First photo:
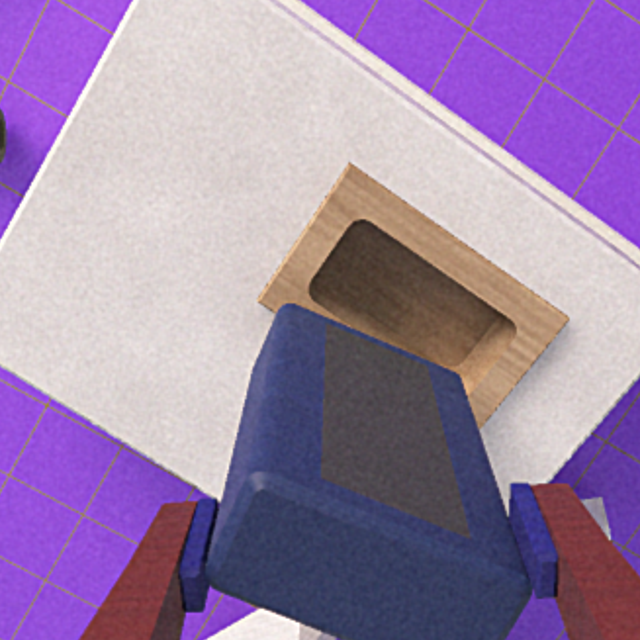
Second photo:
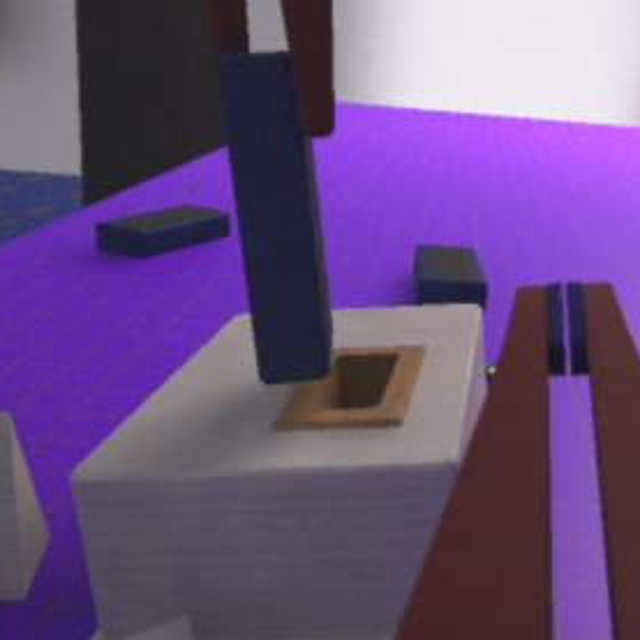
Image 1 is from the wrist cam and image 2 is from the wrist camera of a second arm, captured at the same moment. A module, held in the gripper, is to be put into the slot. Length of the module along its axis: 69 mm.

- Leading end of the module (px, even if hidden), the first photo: (356, 376)
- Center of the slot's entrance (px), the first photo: (412, 310)
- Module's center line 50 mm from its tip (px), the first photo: (363, 508)
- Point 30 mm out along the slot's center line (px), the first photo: (425, 366)
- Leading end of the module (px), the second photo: (299, 358)
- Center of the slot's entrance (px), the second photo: (356, 379)
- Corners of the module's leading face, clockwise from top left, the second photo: (278, 339), (328, 334), (324, 379), (265, 385)
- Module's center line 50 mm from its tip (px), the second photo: (273, 143)
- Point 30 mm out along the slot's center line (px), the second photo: (343, 253)
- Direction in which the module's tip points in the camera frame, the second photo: [0.06, 0.97, 0.25]
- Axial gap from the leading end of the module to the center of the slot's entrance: 5.1 mm
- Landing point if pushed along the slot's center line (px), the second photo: (302, 378)
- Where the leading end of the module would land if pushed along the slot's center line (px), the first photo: (356, 366)

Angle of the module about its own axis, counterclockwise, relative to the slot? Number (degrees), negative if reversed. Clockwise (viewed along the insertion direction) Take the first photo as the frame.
+11

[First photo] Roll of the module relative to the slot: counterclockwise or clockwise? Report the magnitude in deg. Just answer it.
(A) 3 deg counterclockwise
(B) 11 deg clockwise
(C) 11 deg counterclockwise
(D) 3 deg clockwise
C

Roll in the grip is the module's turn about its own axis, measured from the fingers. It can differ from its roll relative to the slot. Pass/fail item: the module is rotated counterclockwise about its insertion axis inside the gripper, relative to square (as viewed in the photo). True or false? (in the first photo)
False

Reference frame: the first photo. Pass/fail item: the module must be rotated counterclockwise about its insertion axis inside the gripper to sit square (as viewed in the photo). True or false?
True

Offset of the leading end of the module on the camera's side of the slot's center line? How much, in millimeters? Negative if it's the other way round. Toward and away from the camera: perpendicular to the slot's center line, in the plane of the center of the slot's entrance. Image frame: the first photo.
-8.3

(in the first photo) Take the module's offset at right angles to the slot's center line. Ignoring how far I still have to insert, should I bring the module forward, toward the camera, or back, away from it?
I should bring it forward.
